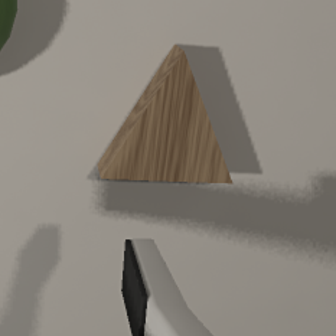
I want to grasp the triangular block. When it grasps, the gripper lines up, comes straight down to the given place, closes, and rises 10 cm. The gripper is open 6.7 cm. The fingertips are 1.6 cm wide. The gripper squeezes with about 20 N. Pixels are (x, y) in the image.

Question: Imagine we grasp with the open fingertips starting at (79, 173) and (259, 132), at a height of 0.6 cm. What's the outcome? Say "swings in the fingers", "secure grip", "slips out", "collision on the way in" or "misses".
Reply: secure grip
